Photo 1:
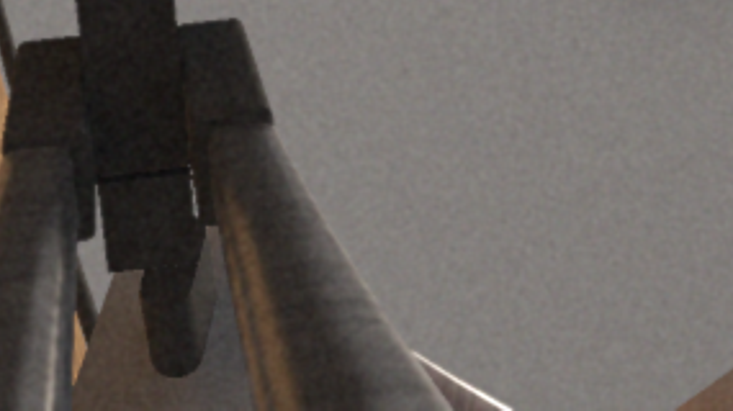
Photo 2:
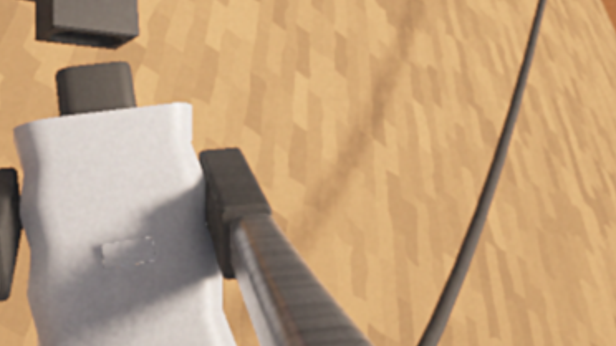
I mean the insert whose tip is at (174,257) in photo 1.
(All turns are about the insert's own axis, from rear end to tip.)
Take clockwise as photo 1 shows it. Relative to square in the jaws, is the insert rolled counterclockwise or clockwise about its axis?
Counterclockwise
